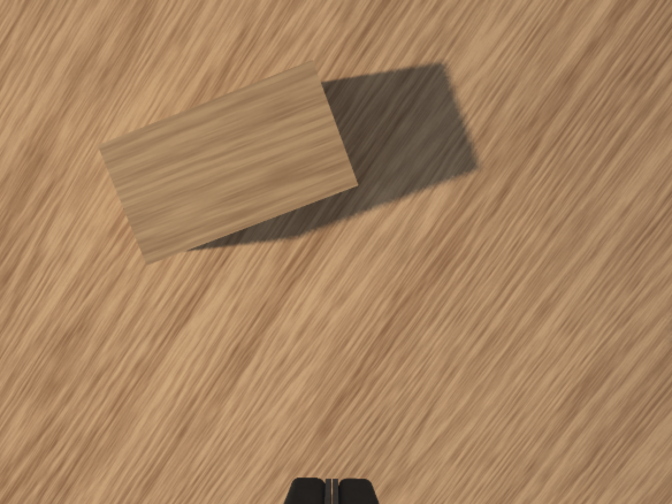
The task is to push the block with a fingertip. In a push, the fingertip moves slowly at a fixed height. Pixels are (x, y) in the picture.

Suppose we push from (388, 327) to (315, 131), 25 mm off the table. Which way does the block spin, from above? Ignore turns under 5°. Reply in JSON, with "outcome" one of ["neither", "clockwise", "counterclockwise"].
{"outcome": "counterclockwise"}

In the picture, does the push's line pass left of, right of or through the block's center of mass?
Right of it

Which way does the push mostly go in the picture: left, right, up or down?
up
